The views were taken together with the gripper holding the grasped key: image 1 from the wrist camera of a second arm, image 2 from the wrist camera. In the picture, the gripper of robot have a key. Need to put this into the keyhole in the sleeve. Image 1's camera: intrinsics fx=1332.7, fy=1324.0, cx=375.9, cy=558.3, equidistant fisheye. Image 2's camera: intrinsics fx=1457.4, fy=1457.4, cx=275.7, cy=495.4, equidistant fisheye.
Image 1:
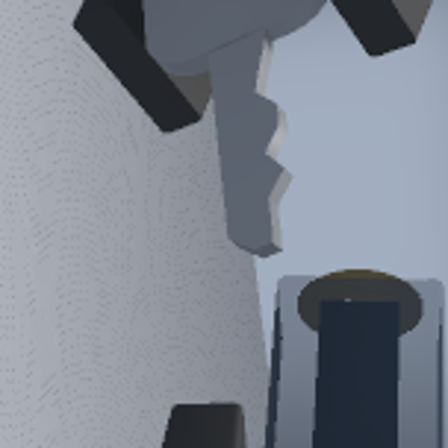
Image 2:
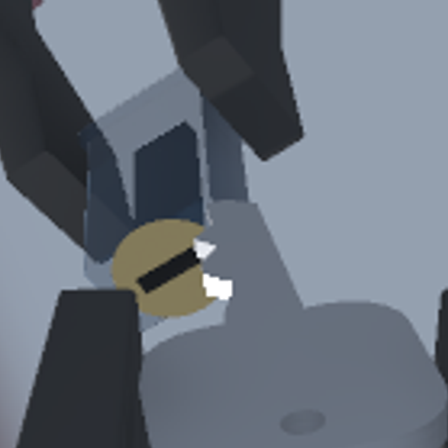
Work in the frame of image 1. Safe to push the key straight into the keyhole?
Not yet. Swing the key's back end 10 degrees to the right and 5 degrees away from the viewer, pivoting on its tip. Turn it 26 degrees anticlockwise, as seen from its back end. Move the key 10.9 mm to the right and 5.1 mm away from the viewer. Then slide it straight in.
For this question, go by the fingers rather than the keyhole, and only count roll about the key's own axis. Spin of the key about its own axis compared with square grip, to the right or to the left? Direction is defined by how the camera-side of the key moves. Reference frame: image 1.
right
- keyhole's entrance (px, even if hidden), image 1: (360, 308)
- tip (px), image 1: (267, 250)
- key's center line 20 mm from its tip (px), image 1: (250, 117)
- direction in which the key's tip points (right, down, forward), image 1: [0.14, 0.93, -0.34]
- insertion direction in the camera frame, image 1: [-0.02, 0.90, -0.43]
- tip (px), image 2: (218, 210)
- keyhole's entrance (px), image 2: (170, 269)
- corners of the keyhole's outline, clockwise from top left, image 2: (134, 279), (195, 243), (207, 258), (147, 294)
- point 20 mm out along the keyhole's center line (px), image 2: (176, 368)
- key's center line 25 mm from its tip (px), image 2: (252, 299)
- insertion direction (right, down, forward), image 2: [-0.09, -0.68, 0.73]
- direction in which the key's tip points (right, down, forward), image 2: [-0.17, -0.54, 0.83]
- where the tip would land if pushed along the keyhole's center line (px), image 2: (216, 194)
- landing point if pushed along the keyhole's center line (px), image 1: (265, 276)
